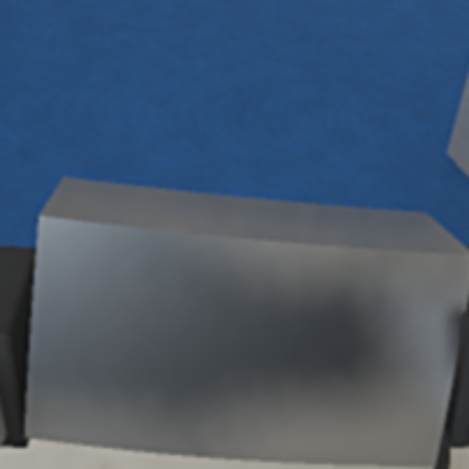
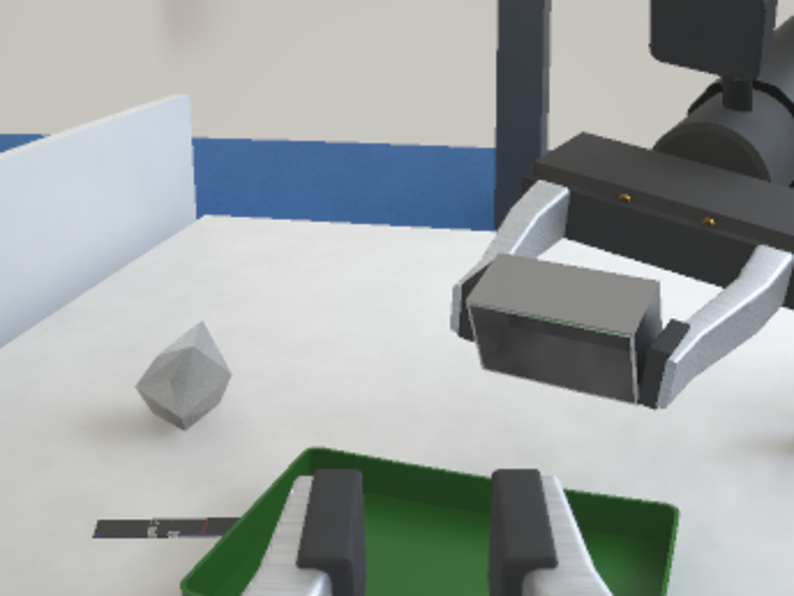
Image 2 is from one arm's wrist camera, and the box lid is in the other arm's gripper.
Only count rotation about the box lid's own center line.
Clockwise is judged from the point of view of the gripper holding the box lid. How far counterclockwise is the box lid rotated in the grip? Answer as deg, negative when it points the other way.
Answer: -7
